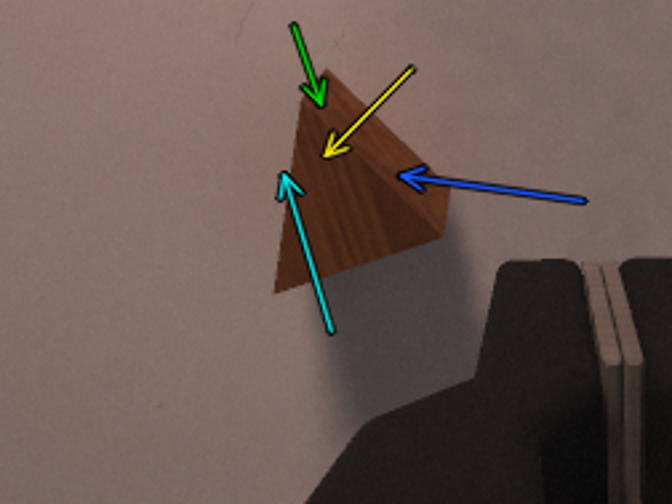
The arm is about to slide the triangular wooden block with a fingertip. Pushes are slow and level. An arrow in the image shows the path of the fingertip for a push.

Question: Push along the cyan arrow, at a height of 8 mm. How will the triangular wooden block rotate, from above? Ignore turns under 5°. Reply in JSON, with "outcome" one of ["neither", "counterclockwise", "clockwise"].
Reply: {"outcome": "clockwise"}
